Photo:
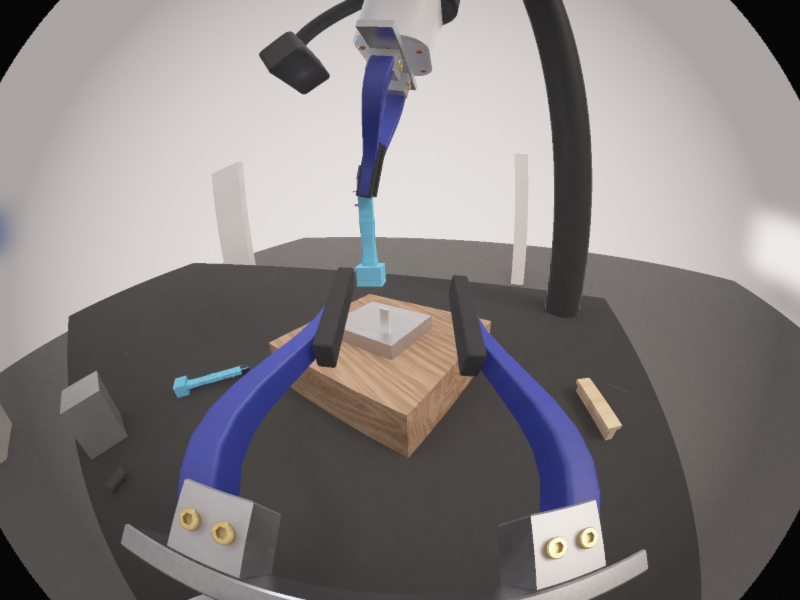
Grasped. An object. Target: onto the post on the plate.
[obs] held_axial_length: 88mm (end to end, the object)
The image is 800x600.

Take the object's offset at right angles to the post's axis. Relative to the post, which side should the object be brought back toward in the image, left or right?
Right
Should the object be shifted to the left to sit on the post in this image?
No
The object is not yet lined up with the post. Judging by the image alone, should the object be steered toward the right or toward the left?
Toward the right
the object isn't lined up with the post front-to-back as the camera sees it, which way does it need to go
forward, toward the camera
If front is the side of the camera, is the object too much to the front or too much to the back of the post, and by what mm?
Too much to the back, 6 mm.
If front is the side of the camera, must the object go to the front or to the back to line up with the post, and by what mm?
To the front, 6 mm.
